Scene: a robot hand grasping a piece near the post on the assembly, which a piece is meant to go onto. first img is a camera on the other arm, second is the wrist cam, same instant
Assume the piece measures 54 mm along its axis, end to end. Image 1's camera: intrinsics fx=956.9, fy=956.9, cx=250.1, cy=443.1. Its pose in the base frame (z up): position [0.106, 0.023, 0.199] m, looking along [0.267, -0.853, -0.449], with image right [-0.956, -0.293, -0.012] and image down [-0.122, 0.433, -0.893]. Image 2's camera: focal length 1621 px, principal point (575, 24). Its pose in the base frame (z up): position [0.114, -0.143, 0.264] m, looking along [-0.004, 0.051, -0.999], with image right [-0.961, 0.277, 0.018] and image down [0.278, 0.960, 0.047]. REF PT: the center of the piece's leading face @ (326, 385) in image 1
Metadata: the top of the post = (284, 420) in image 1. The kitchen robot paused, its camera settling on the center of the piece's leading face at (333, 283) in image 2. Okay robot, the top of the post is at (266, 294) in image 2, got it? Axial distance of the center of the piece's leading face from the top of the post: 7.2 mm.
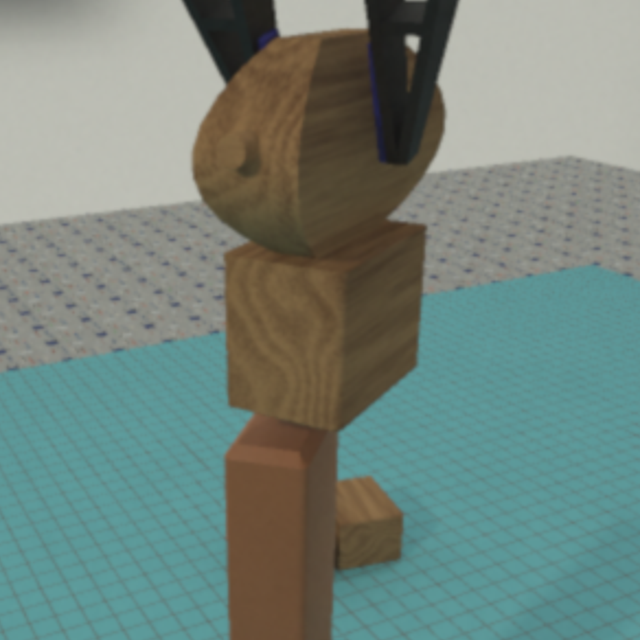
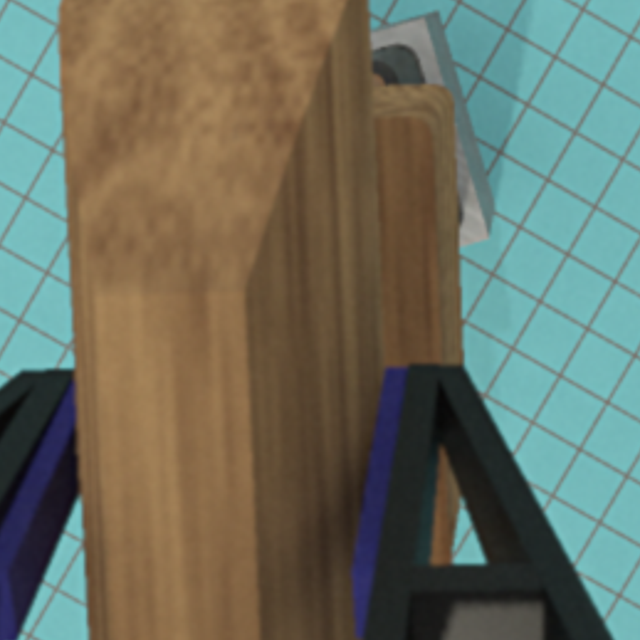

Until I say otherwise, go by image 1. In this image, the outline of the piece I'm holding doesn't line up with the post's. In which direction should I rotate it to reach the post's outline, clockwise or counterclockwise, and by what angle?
Counterclockwise, 14°.
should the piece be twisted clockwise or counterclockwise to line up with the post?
counterclockwise
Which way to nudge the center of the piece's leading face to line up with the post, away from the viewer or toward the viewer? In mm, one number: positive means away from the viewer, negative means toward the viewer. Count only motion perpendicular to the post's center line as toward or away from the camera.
1.2
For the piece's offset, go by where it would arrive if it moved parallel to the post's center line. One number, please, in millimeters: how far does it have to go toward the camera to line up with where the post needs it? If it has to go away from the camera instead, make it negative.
-1.2 mm
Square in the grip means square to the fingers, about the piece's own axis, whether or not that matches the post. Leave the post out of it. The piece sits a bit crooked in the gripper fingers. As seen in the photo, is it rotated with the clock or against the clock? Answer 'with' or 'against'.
against
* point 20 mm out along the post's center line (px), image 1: (285, 309)
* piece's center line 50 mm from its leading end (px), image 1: (334, 64)
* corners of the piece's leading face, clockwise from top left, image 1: (223, 406), (315, 345), (419, 365), (339, 434)
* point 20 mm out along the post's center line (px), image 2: (218, 354)
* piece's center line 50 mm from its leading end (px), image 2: (200, 494)
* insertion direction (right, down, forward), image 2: [-0.02, -0.05, 1.00]
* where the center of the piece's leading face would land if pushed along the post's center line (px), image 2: (344, 265)
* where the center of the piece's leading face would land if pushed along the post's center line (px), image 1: (325, 424)
